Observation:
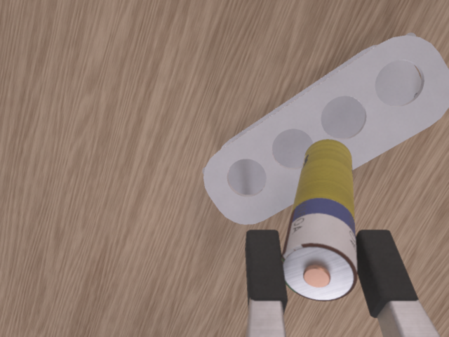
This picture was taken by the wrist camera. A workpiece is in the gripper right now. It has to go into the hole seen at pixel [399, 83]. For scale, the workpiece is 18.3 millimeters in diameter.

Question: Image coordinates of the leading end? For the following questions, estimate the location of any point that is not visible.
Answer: x=327, y=160
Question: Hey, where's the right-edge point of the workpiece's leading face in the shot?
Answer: x=351, y=162
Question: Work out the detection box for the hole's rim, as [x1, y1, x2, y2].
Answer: [375, 59, 424, 106]
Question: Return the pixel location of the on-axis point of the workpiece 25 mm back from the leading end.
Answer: x=324, y=191
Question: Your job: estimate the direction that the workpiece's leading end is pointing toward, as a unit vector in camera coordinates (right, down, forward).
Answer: [0.30, -0.45, 0.84]
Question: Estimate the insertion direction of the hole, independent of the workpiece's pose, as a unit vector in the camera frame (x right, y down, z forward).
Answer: [0.18, -0.25, 0.95]
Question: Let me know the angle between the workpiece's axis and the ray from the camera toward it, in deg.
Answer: 25
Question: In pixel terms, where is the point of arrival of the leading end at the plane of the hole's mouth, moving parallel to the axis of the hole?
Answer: x=321, y=148
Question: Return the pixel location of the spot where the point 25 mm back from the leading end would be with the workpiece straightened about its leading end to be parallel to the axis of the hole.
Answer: x=336, y=176
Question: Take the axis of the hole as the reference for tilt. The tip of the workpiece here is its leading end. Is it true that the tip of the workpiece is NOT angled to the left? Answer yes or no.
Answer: yes
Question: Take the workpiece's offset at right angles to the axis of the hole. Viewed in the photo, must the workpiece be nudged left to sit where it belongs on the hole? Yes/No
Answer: No
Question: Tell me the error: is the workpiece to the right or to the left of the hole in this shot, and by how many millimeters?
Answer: To the left, 30.0 millimeters
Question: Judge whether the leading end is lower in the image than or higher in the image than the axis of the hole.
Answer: lower
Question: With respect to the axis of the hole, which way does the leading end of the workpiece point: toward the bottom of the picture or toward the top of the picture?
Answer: up
